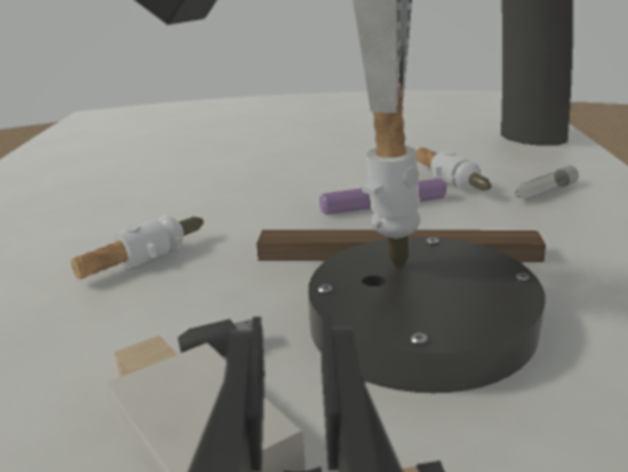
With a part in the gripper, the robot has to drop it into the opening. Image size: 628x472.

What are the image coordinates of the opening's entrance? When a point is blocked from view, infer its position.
[373, 280]

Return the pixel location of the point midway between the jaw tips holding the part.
[387, 107]

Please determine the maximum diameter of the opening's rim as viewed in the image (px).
24 px

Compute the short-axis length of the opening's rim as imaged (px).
11 px

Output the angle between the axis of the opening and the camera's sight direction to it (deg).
62°

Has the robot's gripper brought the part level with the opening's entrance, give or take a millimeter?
Yes

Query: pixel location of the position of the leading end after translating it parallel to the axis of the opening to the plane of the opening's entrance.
[399, 266]

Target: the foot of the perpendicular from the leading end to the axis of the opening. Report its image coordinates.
[373, 280]

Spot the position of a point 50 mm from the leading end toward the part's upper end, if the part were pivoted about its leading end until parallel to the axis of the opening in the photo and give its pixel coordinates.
[400, 162]

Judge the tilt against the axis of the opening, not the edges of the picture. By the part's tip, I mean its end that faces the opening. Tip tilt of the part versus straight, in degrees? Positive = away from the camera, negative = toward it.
+4°

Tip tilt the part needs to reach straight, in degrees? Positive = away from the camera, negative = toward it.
-4°

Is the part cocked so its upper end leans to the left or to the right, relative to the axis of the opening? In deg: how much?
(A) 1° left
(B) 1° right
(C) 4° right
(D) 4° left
D

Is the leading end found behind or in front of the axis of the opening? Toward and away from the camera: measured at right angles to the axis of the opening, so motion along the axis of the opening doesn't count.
Behind
